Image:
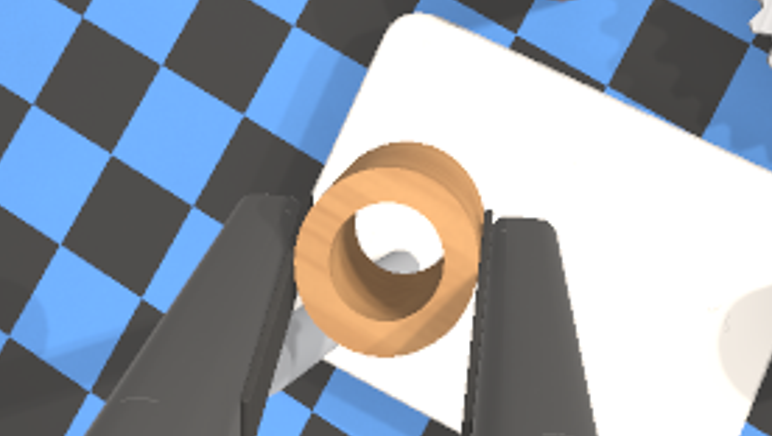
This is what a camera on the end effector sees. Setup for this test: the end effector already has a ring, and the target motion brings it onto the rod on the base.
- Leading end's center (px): [405, 222]
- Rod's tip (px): [262, 364]
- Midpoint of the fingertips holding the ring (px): [397, 227]
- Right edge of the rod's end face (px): [292, 365]
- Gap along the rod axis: 2.9 mm
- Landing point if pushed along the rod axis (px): [411, 218]
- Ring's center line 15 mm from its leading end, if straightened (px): [369, 241]
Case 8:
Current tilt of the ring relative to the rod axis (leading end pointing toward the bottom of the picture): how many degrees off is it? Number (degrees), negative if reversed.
-3.5
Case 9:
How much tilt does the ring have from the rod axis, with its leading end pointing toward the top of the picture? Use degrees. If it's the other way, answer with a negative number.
3.5
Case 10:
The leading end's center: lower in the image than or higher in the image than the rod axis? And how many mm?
Higher, 15.9 mm
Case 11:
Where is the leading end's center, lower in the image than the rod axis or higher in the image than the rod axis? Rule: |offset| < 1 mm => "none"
Higher
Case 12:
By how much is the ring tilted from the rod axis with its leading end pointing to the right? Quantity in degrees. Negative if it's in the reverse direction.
-8.4
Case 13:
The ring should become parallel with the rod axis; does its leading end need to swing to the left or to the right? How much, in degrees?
Right, 8.4°
